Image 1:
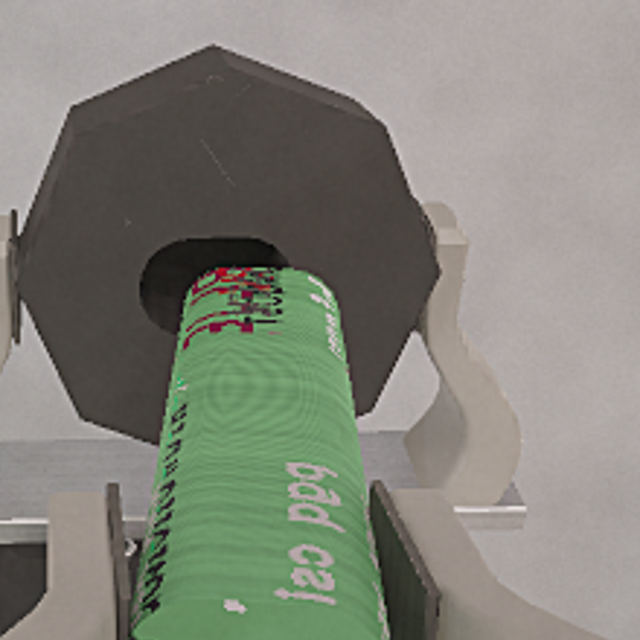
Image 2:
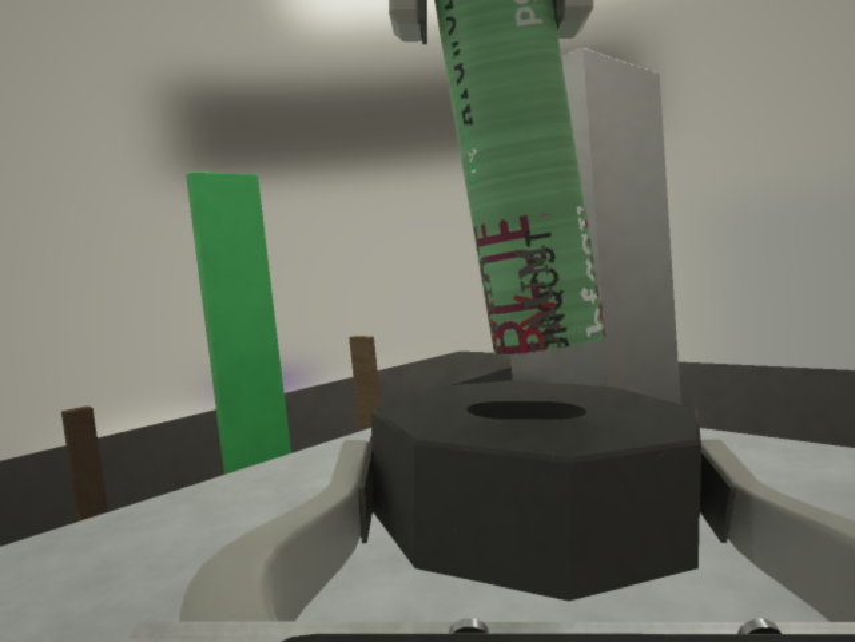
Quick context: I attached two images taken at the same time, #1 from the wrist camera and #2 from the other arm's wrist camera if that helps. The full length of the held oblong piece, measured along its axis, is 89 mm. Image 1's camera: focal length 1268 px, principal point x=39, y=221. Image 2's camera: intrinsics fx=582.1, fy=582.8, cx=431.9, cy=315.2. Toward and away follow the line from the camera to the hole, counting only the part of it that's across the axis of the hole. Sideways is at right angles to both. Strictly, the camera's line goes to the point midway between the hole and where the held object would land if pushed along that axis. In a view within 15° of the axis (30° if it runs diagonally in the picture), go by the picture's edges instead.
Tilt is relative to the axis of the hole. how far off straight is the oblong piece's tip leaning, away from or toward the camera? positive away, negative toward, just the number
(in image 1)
+4°

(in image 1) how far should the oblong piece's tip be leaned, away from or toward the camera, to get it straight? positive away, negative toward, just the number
-4°

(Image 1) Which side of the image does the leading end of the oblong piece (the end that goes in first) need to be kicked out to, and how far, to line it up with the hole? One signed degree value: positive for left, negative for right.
9°

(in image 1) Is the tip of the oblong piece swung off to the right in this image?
Yes.
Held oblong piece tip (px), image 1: x=260, y=315
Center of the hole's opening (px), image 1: x=216, y=287
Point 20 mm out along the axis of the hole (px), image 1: x=234, y=333
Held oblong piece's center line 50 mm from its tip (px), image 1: x=259, y=468
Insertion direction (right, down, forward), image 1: [0.00, -0.29, 0.96]
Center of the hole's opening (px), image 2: x=525, y=409
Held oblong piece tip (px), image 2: x=549, y=344
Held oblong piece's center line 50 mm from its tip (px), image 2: x=510, y=108
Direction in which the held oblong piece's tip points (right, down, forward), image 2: [0.17, 0.98, 0.05]
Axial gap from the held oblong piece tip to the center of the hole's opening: 14 mm
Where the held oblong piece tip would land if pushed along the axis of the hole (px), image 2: x=548, y=409
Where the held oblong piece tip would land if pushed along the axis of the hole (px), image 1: x=246, y=284

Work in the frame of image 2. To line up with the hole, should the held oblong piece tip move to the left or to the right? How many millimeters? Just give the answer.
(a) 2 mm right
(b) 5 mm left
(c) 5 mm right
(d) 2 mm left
b
